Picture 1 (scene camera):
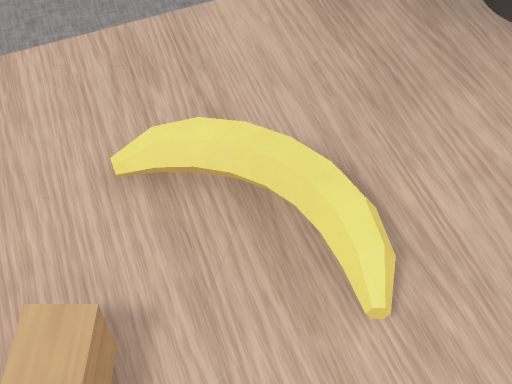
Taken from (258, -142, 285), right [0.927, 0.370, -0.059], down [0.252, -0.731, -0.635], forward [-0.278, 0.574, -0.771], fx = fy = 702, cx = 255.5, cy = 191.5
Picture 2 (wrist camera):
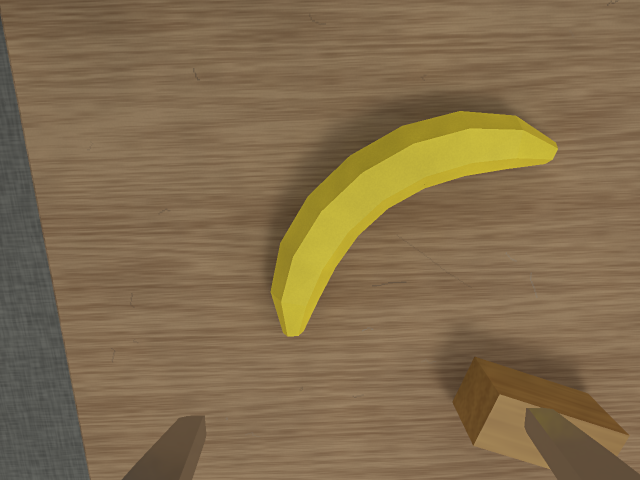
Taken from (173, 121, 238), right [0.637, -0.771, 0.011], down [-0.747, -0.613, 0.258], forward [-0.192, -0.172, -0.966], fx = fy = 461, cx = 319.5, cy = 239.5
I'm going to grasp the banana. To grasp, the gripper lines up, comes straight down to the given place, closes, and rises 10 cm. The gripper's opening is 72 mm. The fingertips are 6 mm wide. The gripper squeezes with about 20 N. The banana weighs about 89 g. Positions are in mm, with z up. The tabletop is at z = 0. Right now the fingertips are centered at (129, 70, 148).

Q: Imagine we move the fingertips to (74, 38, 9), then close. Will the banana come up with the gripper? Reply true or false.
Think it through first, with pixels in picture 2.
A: Open fingertips: (251, 360) and (382, 357)
Their height above the table: 9 mm
Way in: clear.
Between the pads: nothing. They close 12 mm to the side of it.
Answer: false

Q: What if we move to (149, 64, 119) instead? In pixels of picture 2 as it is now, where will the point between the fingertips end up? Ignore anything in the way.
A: (417, 320)

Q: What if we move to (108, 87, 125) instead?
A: (258, 386)
